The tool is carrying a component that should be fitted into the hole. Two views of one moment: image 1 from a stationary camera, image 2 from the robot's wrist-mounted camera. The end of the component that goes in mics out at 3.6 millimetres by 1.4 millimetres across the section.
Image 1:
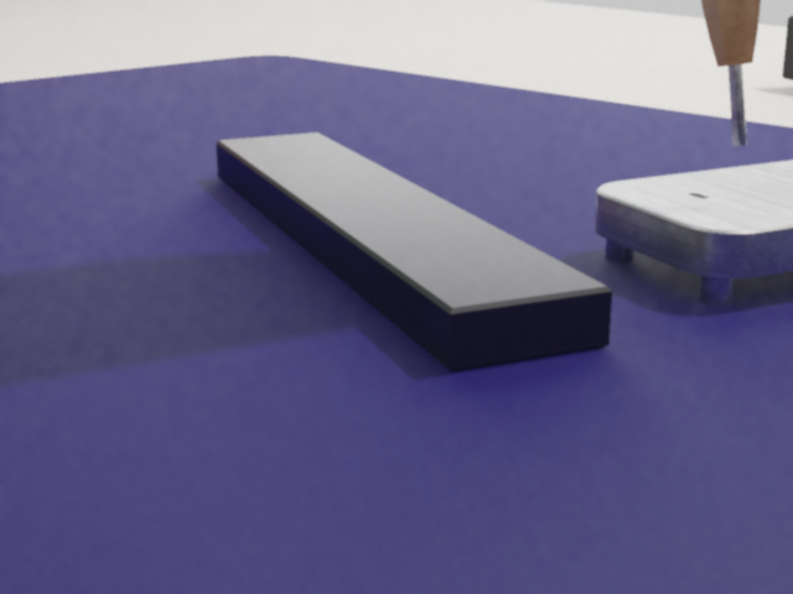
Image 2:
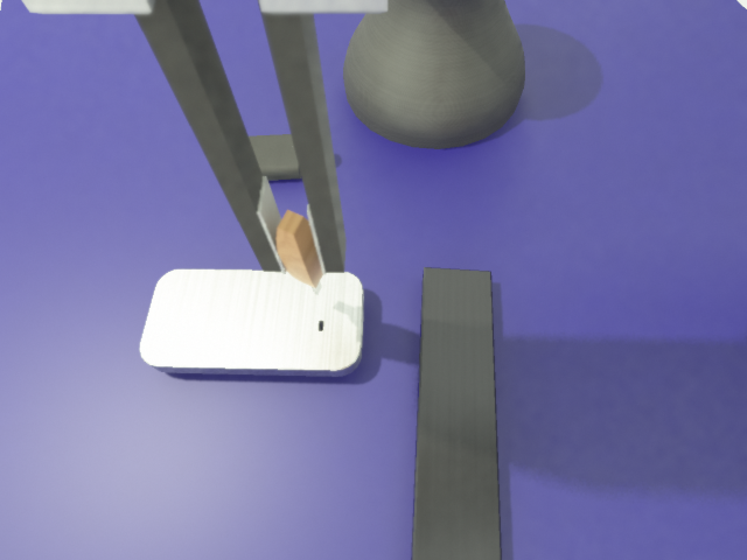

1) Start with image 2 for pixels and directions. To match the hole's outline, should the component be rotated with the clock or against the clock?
against

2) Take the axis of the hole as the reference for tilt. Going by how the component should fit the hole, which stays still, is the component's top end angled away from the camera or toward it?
The top end is angled 11 degrees toward the camera.

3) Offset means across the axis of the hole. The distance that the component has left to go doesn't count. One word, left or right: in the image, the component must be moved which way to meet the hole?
left

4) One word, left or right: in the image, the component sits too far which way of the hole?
right

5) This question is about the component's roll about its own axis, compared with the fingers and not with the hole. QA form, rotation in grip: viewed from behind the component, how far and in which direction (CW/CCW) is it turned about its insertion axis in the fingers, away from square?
23° CW

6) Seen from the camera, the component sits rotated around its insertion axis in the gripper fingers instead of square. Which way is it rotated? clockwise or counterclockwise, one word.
clockwise

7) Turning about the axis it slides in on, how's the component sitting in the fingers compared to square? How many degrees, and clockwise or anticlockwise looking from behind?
23 degrees clockwise

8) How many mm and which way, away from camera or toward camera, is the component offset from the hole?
8.0 mm away from the camera.

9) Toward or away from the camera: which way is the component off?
Away from the camera

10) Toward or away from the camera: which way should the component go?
Toward the camera
